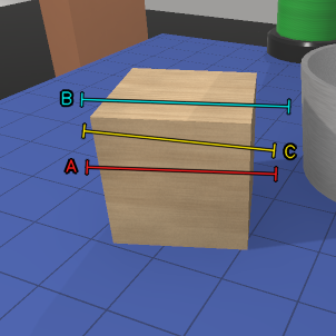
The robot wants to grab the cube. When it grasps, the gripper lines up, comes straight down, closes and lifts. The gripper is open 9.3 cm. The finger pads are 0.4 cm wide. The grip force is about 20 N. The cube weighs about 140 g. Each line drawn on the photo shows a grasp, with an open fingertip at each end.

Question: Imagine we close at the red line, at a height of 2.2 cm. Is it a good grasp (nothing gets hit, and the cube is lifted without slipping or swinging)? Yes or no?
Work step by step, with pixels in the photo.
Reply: Open fingertips: (87, 167) and (275, 174)
Way in: clear.
The fingers overlap it by 4.0 cm from their tips.
Width at the pads: 6.2 cm
Once gripped, the pads press on it head-on.
Weight: about 140 g
Center of mass: (187, 155), 0.0 cm horizontally from the middle of where it's gripped
The pads can hold that.
Answer: Yes
